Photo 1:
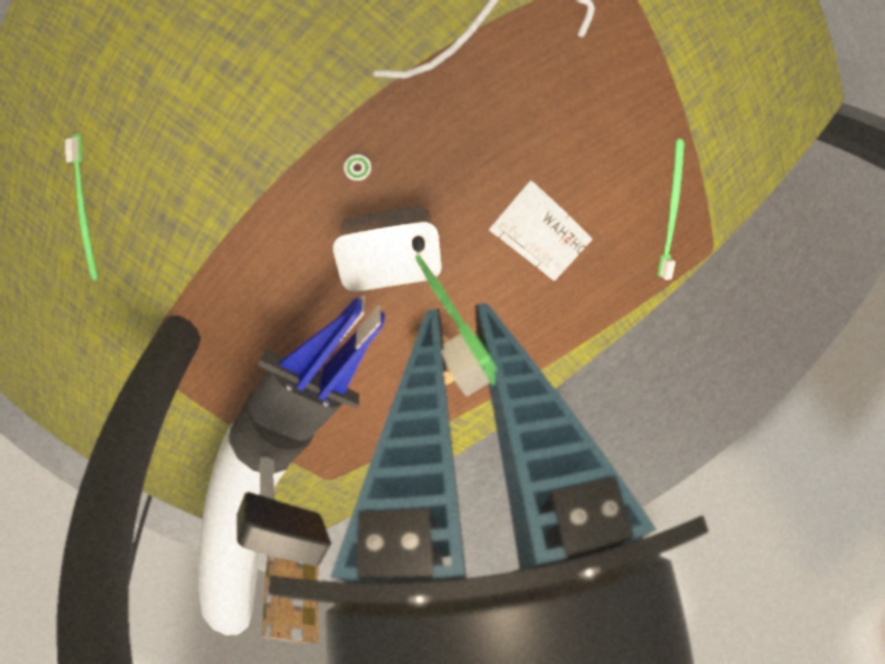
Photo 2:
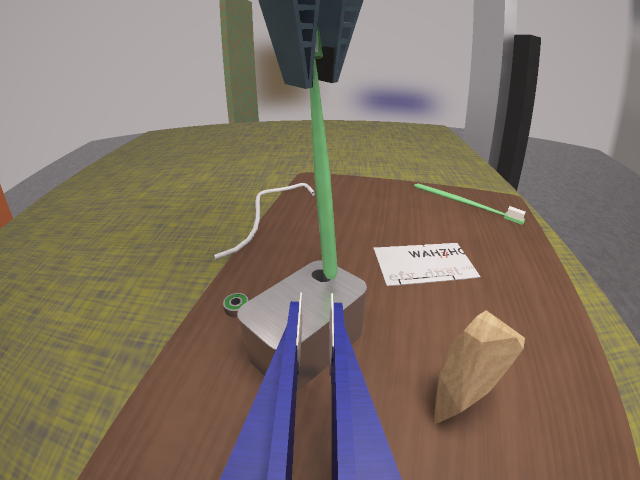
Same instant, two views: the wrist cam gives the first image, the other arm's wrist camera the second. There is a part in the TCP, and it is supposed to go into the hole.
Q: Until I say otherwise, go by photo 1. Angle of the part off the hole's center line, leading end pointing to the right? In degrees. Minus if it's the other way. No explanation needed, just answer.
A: -6
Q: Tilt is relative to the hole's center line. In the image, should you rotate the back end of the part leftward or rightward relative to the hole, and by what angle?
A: Leftward, 6°
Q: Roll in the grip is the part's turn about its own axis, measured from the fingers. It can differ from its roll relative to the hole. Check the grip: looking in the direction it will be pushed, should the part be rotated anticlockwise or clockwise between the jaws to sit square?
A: It should be rotated clockwise between the jaws.
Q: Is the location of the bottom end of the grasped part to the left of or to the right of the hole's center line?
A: left
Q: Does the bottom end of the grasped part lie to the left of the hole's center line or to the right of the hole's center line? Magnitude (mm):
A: left, 2 mm
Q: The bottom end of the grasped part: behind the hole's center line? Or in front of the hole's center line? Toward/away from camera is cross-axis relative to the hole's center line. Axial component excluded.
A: behind
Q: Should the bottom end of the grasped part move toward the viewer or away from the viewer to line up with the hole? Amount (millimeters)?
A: toward, 9 mm
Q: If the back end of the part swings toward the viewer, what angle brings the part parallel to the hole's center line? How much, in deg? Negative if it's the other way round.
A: -11
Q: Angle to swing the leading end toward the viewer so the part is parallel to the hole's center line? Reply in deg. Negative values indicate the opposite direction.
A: 11
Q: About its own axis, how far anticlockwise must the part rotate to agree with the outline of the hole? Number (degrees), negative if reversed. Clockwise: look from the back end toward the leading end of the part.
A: -23
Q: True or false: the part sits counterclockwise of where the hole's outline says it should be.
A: True.
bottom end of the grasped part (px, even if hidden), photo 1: (418, 258)
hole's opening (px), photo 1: (418, 243)
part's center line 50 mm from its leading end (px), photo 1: (431, 278)
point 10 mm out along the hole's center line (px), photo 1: (419, 249)
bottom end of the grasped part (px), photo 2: (331, 277)
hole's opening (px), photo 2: (321, 275)
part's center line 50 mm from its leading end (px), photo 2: (324, 196)
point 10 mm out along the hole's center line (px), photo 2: (321, 262)
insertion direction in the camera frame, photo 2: [0.02, 0.84, 0.54]
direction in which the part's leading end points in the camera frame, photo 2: [0.09, 0.93, 0.36]
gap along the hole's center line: 4 mm
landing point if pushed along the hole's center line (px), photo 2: (331, 283)
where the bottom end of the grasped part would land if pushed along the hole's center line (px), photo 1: (417, 256)
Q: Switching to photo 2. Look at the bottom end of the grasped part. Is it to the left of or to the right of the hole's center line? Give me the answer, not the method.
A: right
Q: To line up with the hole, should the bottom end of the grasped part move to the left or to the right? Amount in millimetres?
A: left, 6 mm
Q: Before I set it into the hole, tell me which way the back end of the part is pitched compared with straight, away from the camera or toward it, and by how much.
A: Away from the camera by 11°
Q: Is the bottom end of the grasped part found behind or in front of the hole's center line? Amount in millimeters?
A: in front, 7 mm
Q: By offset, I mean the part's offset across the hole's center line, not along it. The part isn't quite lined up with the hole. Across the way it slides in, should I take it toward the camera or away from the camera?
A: away
